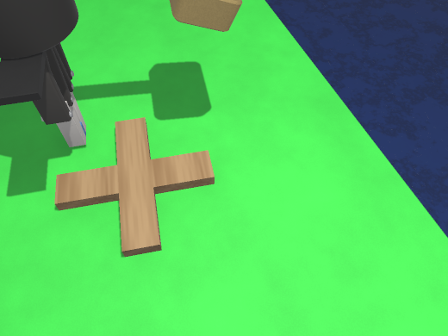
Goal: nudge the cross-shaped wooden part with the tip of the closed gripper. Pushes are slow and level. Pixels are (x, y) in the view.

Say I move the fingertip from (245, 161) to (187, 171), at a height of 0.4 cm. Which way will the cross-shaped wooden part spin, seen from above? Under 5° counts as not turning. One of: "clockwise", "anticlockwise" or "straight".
straight
